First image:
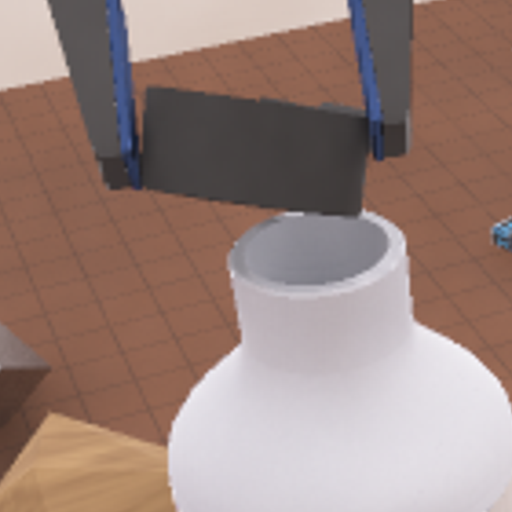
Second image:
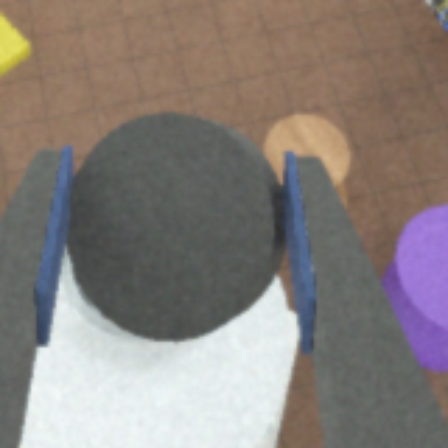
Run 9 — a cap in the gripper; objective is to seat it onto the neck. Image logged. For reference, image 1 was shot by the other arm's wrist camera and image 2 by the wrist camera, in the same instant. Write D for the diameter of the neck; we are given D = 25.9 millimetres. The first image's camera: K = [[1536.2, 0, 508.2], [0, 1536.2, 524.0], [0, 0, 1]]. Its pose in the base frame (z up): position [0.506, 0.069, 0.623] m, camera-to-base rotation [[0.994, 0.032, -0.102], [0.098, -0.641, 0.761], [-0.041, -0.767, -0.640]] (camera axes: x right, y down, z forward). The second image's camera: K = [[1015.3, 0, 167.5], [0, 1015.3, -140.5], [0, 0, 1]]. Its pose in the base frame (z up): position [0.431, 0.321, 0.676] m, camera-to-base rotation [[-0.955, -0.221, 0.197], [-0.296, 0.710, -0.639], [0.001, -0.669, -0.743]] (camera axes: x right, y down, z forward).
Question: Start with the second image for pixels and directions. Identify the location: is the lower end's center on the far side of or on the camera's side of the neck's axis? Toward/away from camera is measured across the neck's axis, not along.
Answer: far side
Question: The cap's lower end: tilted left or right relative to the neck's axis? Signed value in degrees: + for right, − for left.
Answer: +15
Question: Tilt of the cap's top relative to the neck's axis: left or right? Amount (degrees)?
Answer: 15° left
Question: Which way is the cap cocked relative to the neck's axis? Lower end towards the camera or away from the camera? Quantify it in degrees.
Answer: 24° away
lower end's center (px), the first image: (250,201)
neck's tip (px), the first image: (316,247)
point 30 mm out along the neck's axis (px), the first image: (289,49)
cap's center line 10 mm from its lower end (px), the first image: (257,128)
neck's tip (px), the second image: (136,257)
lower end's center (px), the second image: (189,220)
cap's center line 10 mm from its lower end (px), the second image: (173,222)
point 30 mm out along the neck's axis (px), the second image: (132,175)
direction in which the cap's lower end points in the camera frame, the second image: [0.26, 0.29, 0.92]
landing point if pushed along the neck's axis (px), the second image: (188,244)
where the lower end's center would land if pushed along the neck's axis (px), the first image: (260,262)
